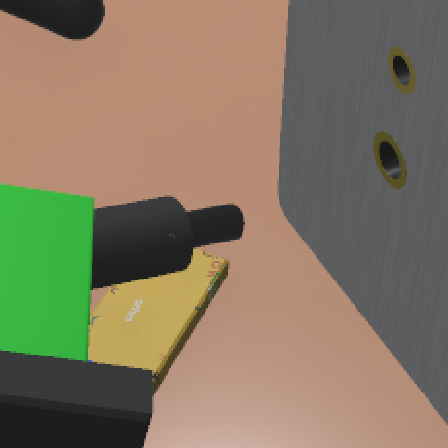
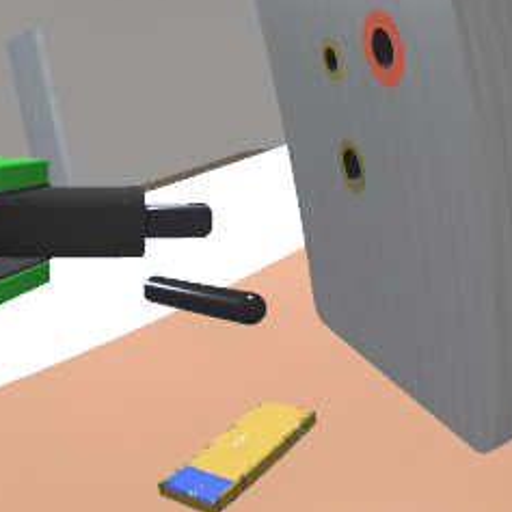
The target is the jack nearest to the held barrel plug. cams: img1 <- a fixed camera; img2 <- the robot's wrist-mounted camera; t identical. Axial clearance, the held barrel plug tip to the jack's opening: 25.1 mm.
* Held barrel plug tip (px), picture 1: [238, 220]
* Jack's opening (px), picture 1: [390, 160]
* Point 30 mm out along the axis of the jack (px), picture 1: [215, 225]
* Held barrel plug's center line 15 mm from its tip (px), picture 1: [150, 238]
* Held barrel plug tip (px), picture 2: [210, 220]
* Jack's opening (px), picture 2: [352, 166]
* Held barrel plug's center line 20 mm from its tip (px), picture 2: [84, 222]
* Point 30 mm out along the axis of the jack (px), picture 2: [178, 211]
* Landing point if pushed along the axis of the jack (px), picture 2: [350, 182]
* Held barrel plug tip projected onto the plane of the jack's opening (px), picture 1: [381, 167]
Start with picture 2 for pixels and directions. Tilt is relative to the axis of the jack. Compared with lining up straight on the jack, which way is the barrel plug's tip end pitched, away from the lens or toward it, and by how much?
Away from the lens, 3°
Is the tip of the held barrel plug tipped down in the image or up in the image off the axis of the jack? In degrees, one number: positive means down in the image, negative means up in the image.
12
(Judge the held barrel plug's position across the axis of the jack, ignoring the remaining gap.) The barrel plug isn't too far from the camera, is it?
Yes, it is.
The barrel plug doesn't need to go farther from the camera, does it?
No, it doesn't.
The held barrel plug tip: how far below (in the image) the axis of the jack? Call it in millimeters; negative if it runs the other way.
2.6
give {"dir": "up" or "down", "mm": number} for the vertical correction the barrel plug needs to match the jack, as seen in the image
{"dir": "up", "mm": 2.6}
